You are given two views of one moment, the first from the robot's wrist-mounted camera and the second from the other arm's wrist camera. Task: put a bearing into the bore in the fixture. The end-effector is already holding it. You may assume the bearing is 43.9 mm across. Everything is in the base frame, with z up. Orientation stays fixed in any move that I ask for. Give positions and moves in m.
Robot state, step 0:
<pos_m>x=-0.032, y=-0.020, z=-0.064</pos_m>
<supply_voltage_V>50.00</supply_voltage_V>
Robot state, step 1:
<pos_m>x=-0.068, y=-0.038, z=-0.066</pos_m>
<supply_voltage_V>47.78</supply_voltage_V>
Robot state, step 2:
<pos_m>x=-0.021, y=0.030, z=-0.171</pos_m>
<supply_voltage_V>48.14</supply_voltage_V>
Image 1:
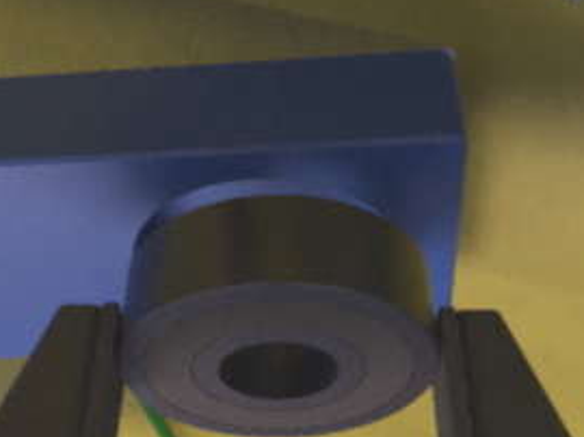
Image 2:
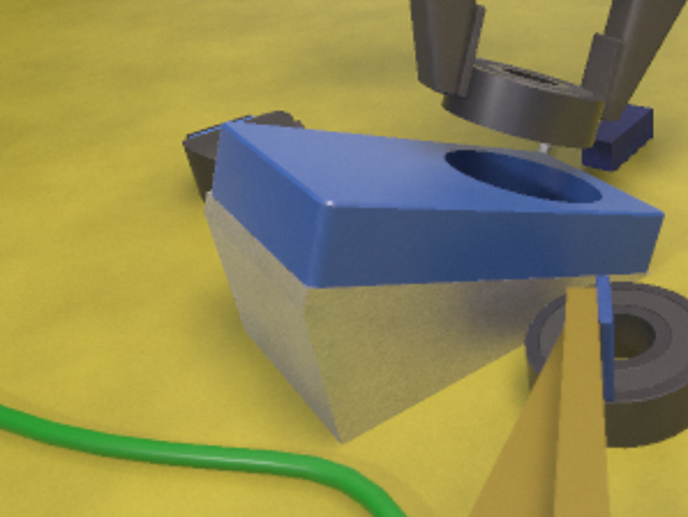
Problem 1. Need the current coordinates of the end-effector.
x=-0.021, y=0.030, z=-0.171
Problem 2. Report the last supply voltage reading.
48.14 V
